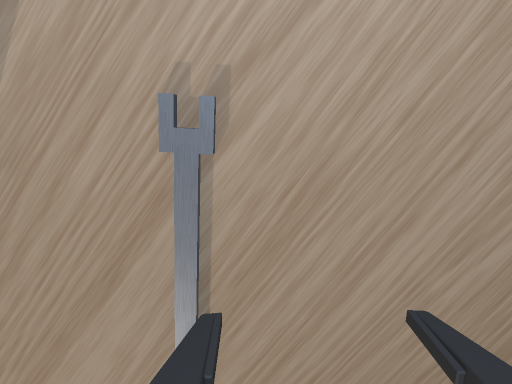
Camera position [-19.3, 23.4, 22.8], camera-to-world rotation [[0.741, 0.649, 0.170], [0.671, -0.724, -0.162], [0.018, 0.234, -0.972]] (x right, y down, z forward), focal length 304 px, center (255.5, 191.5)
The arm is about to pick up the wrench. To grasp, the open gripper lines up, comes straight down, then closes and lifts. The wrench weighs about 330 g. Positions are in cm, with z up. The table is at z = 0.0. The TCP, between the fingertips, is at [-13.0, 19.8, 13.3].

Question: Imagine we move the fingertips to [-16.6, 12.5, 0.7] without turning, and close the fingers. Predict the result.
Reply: It's held firmly, and lifts cleanly.
